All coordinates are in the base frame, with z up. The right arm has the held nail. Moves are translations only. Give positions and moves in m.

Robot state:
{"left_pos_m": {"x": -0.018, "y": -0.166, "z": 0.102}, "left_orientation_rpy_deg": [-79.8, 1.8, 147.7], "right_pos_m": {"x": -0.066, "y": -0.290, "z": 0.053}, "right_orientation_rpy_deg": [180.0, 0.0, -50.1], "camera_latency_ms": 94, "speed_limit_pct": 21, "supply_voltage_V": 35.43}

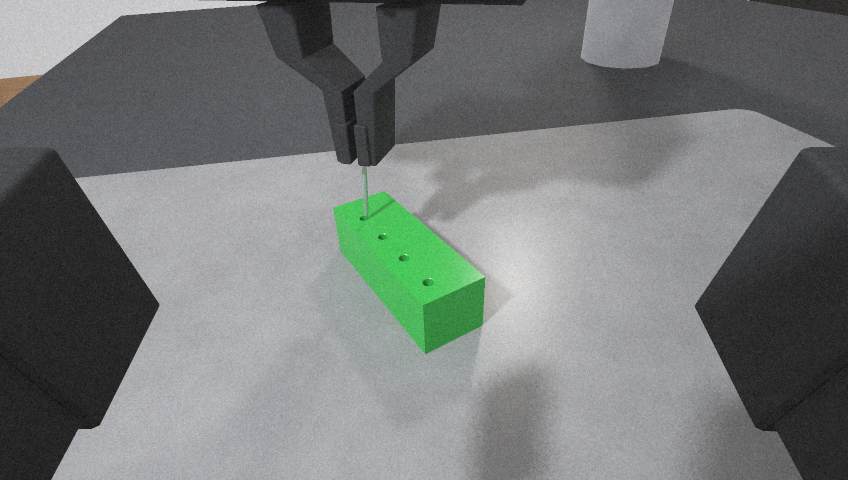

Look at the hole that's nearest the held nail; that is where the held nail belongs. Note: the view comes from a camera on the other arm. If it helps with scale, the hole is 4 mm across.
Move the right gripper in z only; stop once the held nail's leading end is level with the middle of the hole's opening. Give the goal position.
{"x": -0.066, "y": -0.290, "z": 0.053}
